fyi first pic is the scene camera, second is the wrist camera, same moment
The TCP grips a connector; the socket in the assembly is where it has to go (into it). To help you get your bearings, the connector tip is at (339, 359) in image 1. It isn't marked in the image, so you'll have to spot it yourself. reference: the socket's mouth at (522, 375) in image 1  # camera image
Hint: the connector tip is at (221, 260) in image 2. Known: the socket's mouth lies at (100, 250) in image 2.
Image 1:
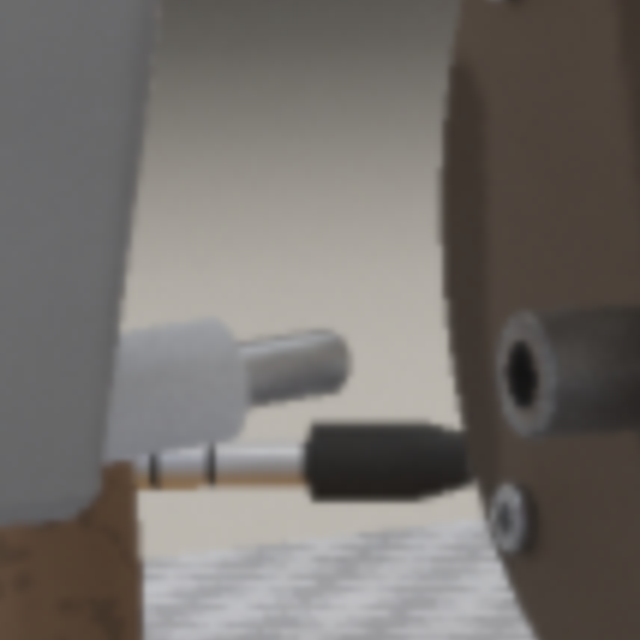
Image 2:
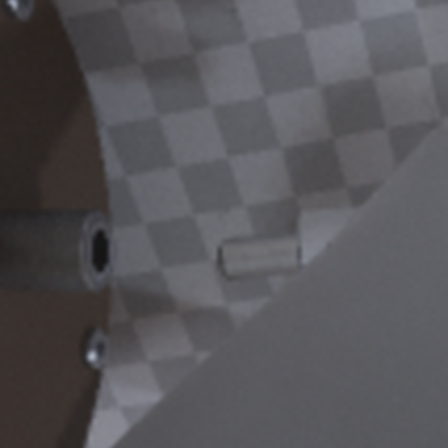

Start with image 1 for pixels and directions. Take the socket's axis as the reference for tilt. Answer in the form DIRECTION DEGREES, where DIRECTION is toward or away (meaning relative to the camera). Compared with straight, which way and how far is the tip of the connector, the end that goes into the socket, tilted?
away 4
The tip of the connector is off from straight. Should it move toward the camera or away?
toward
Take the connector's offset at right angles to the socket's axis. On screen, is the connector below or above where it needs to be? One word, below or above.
above
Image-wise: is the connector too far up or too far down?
Too far up
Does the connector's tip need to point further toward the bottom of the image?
Yes
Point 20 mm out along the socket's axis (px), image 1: (301, 391)
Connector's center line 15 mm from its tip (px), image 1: (174, 387)
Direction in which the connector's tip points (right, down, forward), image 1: [0.81, -0.10, 0.58]
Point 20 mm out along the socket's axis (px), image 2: (252, 250)
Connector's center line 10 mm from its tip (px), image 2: (299, 251)
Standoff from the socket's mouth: 16.6 mm
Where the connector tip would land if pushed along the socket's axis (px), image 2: (93, 260)
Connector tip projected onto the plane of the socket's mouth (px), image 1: (521, 346)
